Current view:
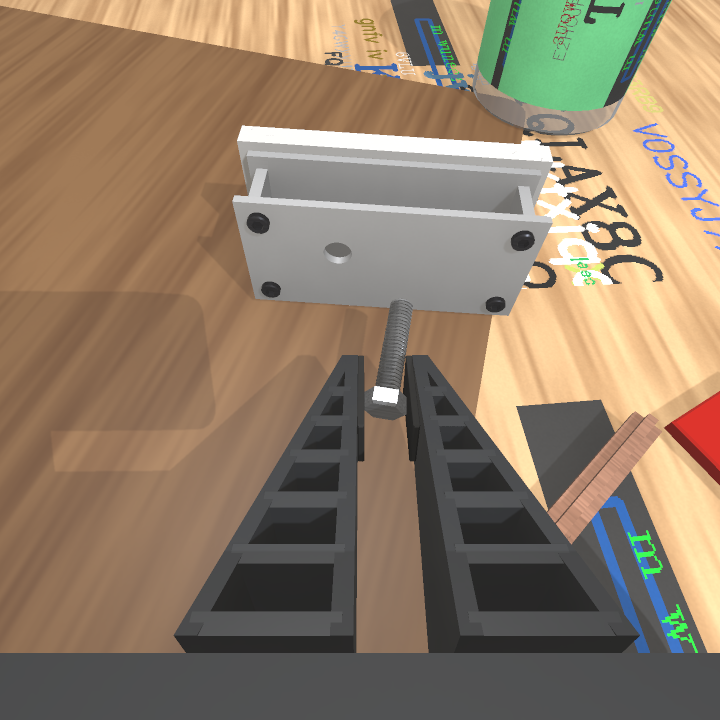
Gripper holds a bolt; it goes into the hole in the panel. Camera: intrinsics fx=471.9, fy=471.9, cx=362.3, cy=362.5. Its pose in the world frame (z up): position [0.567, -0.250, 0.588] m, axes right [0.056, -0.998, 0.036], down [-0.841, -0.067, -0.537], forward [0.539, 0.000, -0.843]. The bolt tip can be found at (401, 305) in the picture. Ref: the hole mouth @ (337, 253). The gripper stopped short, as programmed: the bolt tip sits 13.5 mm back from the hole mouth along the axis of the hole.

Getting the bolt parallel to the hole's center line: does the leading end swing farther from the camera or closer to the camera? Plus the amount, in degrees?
5° farther
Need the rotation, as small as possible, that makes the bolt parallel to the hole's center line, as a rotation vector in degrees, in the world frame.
[0, 5, 7]
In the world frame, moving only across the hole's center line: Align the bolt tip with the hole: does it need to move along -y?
No
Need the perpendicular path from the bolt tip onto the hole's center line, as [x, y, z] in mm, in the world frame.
[0.0, 17.4, 3.2]
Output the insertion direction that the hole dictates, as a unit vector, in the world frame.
[1.00, 0.00, 0.00]
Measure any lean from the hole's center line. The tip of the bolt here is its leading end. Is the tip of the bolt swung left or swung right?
It's swung right.
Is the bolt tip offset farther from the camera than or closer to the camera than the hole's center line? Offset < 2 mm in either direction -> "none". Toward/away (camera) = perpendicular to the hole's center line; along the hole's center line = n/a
Farther
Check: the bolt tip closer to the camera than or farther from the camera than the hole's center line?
Farther
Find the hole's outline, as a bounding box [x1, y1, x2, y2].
[323, 242, 351, 263]
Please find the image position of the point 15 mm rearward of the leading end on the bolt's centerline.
(393, 356)
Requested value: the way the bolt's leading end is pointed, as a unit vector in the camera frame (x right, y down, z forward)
[0.18, -0.87, 0.46]
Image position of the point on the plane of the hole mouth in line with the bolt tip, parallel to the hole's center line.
(402, 266)
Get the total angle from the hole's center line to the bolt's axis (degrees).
8
